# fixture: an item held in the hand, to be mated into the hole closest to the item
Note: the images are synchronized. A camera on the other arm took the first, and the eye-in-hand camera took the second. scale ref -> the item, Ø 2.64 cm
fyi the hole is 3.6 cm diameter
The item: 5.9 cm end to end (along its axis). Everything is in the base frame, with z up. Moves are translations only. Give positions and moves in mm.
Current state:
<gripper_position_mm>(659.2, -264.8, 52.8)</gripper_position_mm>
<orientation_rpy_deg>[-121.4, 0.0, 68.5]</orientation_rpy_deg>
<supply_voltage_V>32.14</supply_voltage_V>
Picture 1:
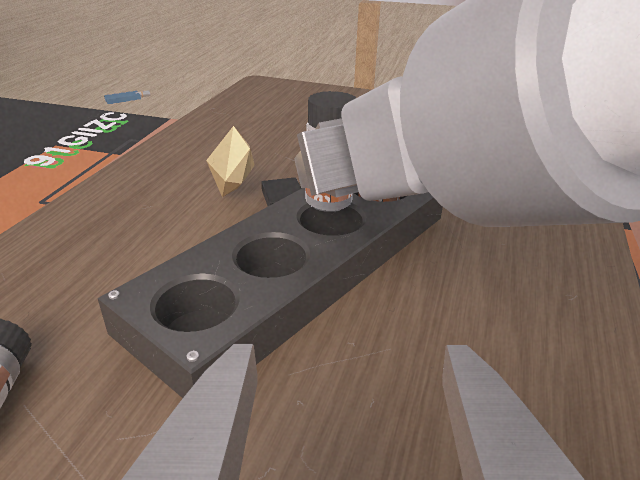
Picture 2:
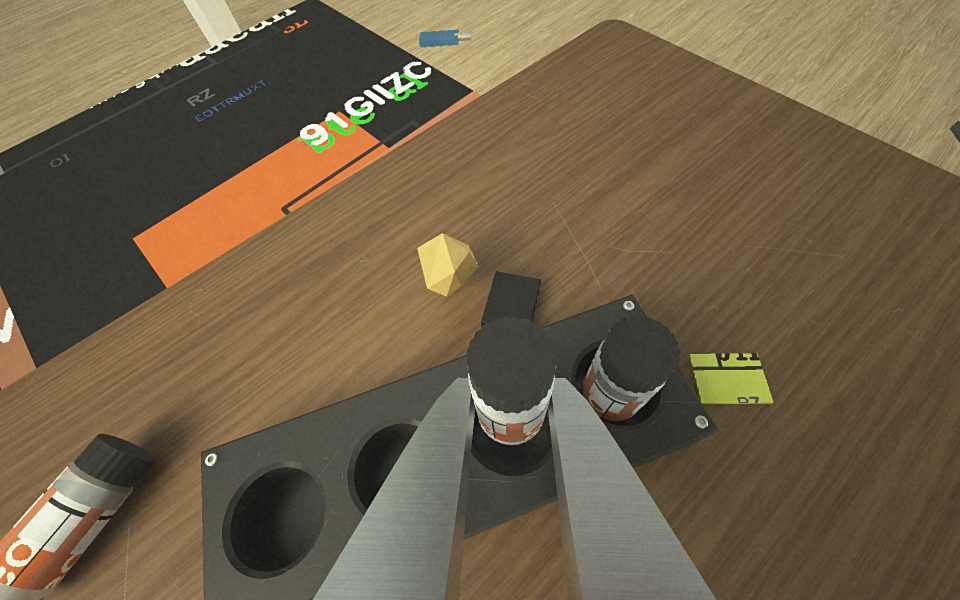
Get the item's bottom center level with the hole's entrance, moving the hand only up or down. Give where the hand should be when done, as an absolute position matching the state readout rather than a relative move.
(659.2, -264.8, 44.7)
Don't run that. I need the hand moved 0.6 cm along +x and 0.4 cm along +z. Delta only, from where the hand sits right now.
(6.0, 0.0, 4.0)
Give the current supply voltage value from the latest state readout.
32.14 V
